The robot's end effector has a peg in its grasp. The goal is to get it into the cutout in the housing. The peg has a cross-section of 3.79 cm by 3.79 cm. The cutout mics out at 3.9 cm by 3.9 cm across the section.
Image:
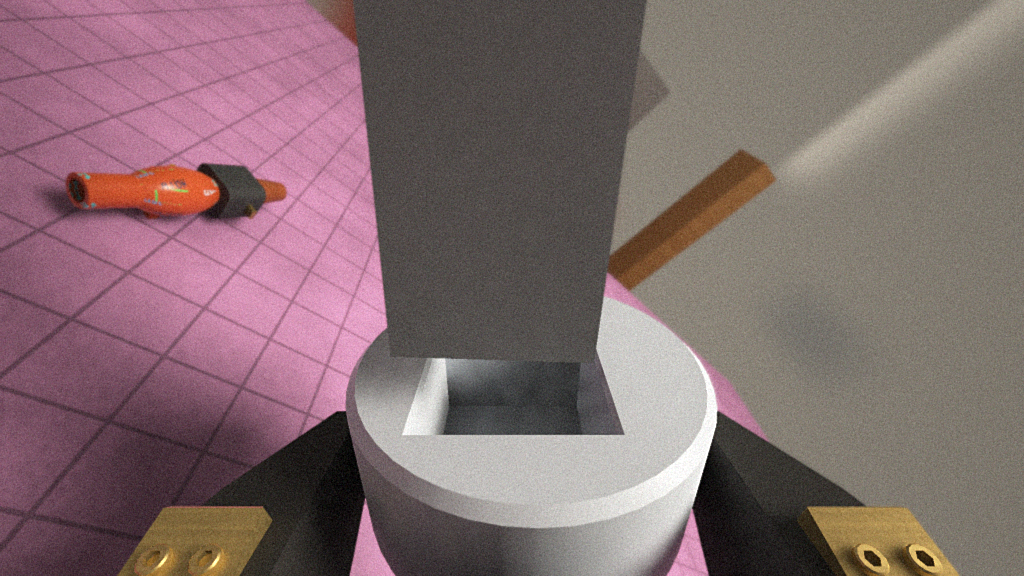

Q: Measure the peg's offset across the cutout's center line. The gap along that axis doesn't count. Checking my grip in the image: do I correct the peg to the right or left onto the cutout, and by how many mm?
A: Right, 4 mm

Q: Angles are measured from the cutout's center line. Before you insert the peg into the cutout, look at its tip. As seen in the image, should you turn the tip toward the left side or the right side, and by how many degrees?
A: The right side, 2 degrees

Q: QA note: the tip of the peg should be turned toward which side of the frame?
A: Right

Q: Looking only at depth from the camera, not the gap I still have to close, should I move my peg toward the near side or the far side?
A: Toward the near side.

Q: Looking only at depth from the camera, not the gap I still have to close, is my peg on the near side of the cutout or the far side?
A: It's on the far side.
